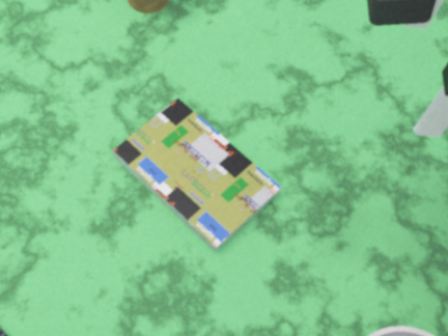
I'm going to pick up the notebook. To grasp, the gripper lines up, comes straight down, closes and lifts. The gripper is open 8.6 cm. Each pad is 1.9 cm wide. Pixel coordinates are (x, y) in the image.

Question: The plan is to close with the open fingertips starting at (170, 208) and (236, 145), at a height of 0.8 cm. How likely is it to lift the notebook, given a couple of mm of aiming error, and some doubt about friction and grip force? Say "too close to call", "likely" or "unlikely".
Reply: too close to call
